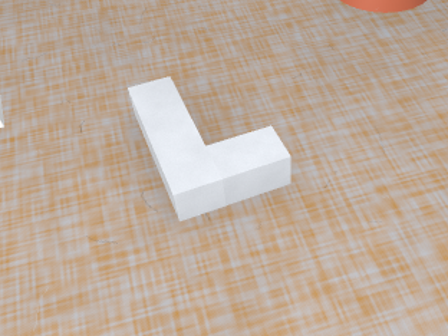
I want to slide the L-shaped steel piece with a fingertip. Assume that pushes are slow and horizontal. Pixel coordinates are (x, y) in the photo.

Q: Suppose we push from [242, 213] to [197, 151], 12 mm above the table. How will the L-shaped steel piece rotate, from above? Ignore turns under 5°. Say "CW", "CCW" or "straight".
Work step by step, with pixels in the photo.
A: In the photo, it goes mostly up.
The center of mass is at [196, 150].
The push's line passes through the center of mass.
Pushing up, through the center of mass, slides it with almost no turn.
Answer: straight
